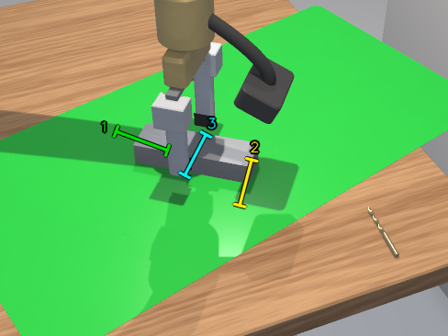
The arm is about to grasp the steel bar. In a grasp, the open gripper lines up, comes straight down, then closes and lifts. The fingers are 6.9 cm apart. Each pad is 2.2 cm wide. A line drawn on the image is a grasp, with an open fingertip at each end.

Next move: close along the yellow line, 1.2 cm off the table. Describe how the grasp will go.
A finger hits the steel bar on the way in.
